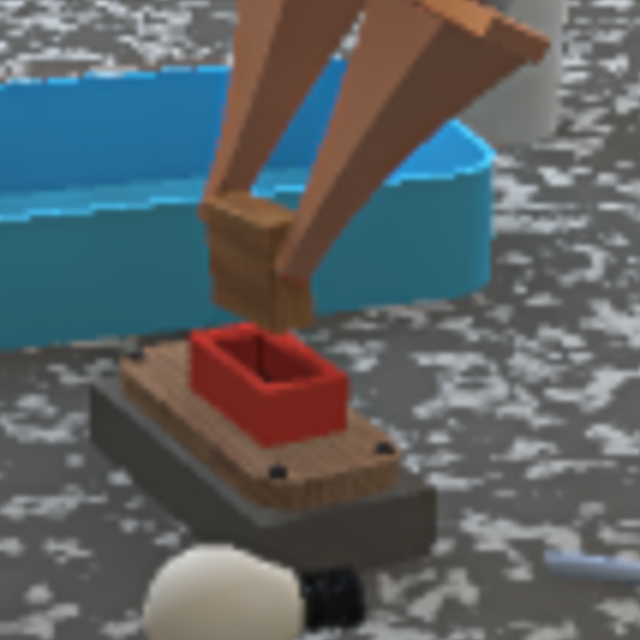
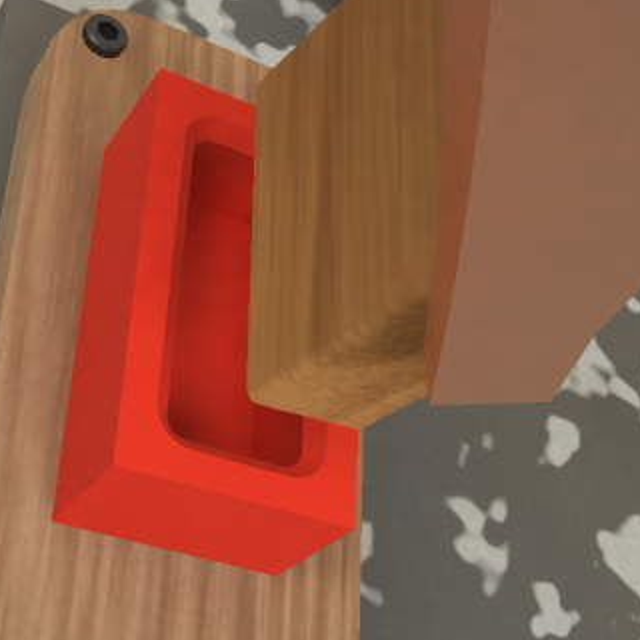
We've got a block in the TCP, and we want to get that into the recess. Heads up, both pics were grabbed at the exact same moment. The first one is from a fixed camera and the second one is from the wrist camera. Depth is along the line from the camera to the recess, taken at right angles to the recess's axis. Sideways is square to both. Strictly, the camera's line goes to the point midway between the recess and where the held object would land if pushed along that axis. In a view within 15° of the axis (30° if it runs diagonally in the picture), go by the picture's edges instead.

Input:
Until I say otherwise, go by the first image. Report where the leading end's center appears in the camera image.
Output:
(263, 315)
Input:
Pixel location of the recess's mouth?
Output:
(266, 355)
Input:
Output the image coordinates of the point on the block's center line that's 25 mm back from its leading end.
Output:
(254, 211)
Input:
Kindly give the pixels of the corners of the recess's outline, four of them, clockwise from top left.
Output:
(213, 337), (261, 328), (321, 373), (272, 382)
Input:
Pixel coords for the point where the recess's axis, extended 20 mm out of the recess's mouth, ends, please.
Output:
(267, 274)
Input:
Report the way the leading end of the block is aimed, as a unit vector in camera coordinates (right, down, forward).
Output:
[0.05, 0.92, 0.39]
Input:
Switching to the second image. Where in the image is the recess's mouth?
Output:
(253, 288)
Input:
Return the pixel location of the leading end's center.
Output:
(307, 251)
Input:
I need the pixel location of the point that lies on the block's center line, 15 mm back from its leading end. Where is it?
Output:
(423, 165)
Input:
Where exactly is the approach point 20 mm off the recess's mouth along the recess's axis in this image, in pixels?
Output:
(380, 164)
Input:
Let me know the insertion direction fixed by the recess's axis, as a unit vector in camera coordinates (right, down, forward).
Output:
[-0.46, 0.39, 0.80]
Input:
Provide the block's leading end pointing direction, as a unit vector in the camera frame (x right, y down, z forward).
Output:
[-0.51, 0.31, 0.80]
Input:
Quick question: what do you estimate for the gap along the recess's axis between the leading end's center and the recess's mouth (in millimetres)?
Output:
9 mm
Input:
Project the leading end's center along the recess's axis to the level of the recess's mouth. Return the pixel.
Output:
(252, 304)
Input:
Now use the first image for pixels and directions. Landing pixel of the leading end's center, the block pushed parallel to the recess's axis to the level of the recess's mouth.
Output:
(263, 352)
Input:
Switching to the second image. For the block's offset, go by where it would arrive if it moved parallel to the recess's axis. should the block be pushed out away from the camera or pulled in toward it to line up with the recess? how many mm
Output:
pushed out away from the camera, 1 mm
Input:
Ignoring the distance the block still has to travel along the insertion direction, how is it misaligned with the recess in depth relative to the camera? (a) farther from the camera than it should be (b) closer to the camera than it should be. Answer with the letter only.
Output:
b
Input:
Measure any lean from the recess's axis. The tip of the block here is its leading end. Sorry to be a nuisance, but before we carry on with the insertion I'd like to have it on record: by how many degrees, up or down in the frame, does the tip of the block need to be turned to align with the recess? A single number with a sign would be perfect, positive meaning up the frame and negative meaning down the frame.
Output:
-5°
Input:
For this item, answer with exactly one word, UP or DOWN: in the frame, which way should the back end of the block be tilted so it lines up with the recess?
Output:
UP
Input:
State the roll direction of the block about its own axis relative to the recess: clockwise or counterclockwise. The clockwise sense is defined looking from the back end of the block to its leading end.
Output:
counterclockwise
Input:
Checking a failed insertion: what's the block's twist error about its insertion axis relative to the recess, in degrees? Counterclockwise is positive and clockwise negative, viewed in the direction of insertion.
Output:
4°
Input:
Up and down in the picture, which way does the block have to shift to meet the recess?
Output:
Up
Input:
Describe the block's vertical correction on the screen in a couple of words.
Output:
Move it up
